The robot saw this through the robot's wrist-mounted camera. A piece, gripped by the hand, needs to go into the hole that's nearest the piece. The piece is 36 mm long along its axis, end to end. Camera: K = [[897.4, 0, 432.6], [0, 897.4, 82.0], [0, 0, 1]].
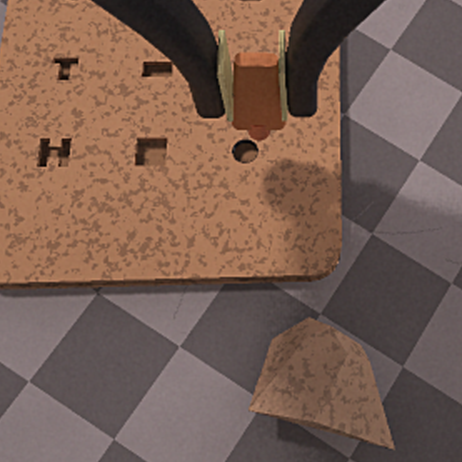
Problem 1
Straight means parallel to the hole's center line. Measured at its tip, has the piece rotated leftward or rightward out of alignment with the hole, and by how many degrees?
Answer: Leftward, 2°
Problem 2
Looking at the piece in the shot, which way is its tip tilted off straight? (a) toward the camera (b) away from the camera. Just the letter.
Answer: a
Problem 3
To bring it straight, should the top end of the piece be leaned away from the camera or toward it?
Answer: Lean it 2 degrees toward the camera.
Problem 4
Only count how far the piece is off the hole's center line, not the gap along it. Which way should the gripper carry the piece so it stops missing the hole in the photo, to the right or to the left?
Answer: It should carry it to the left.
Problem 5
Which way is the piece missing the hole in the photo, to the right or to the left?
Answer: It's missing it to the right.
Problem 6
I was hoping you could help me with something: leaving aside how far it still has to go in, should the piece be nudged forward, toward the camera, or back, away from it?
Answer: back
